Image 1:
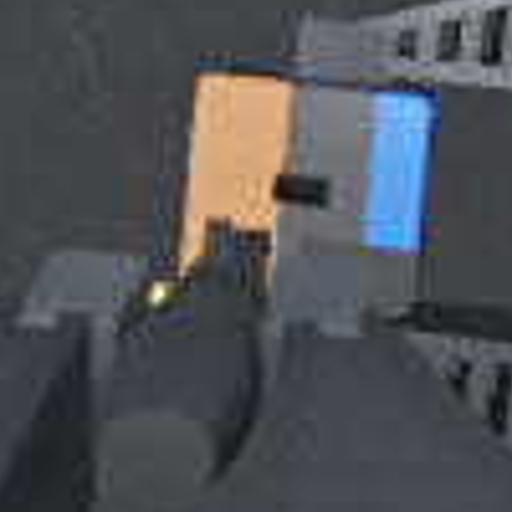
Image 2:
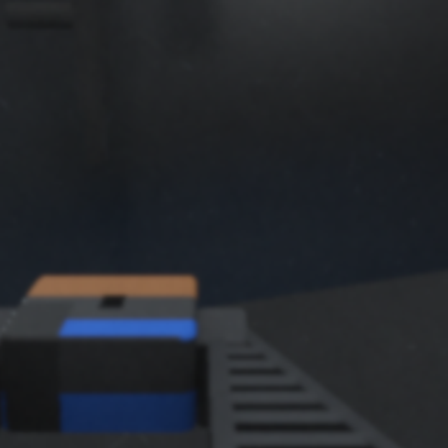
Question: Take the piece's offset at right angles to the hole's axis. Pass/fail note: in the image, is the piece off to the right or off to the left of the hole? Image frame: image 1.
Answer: Off to the left

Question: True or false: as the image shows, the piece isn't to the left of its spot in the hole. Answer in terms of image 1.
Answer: False

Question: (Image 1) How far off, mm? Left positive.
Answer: 3.2 mm

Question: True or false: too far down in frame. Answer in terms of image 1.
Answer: True

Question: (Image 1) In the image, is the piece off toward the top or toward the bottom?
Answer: Bottom

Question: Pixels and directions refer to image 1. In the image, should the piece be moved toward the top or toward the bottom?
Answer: Top

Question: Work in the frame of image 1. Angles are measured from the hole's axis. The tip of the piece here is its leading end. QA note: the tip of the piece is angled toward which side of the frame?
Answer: Left

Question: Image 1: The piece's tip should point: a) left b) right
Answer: b
